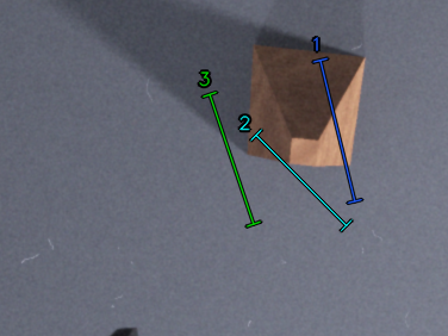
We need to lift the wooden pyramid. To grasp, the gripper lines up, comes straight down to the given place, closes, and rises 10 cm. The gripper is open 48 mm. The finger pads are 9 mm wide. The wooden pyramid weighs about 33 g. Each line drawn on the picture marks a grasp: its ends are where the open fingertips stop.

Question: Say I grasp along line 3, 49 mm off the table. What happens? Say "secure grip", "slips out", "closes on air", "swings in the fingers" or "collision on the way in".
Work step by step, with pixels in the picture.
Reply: Open fingertips: [209, 94] and [253, 224]
Way in: clear.
Between the pads: nothing. They close 10 mm to the side of it.
Answer: closes on air
